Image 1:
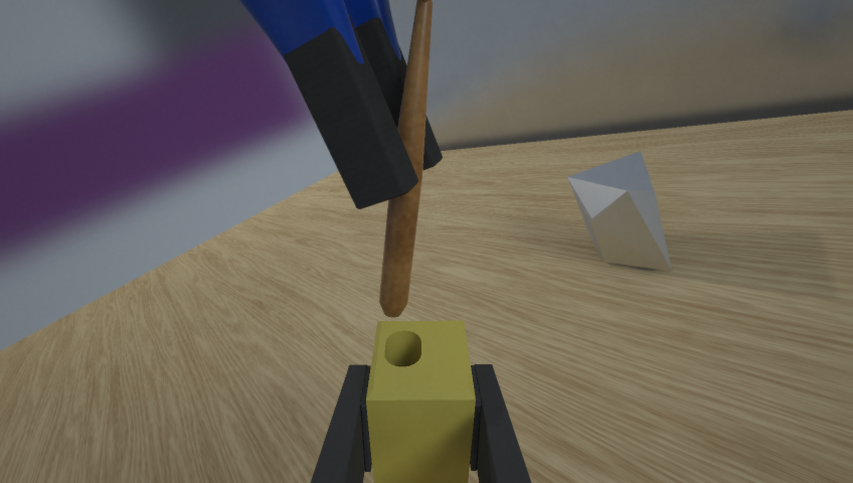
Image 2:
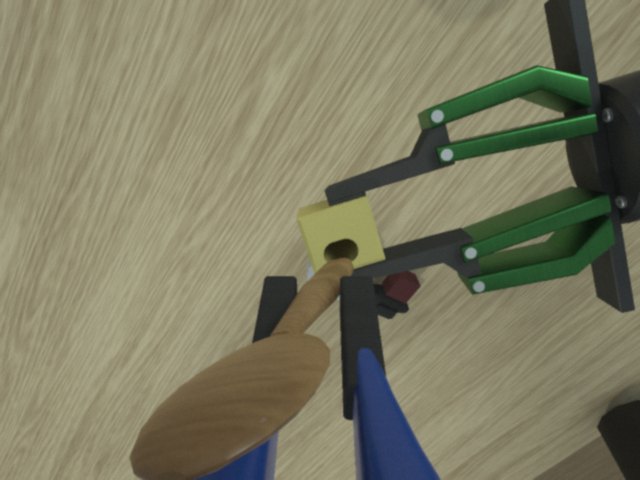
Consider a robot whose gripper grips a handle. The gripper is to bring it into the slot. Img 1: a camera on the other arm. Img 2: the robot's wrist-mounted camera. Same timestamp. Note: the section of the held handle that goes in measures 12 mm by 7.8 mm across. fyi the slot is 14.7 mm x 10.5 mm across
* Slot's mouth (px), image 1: (403, 347)
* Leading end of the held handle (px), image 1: (392, 311)
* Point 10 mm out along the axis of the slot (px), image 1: (402, 320)
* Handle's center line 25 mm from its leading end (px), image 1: (401, 224)
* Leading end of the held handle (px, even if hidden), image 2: (339, 267)
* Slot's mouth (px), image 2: (341, 252)
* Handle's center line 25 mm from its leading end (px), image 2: (327, 282)
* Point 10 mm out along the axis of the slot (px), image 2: (342, 257)
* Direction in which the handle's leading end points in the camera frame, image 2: [0.19, -0.14, 0.97]
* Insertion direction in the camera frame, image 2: [-0.03, -0.20, 0.98]
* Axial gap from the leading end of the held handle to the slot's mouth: 11 mm
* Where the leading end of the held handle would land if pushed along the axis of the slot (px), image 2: (338, 260)
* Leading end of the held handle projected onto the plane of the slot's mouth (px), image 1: (393, 342)

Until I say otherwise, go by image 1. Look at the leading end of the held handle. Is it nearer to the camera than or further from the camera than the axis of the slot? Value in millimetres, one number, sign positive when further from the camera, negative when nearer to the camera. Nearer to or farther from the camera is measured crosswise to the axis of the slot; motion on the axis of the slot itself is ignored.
2

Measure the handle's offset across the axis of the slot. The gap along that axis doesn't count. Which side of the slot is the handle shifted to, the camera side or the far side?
The far side, 2 mm.

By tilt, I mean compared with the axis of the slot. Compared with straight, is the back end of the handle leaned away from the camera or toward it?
Away from the camera

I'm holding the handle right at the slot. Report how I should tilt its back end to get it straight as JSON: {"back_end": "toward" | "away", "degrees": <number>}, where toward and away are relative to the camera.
{"back_end": "toward", "degrees": 11}

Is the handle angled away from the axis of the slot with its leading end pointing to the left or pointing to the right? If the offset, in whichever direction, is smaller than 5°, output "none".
Left

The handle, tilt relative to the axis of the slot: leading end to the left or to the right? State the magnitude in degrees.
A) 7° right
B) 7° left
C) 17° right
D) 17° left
B

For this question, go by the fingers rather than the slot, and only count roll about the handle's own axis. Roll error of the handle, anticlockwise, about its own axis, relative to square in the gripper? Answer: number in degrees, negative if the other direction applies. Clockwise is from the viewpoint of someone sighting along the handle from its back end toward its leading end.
16
